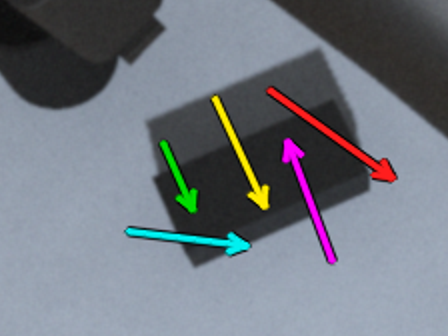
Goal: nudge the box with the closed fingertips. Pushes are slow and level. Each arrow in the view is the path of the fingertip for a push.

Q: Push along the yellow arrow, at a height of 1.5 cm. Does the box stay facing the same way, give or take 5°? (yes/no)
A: no
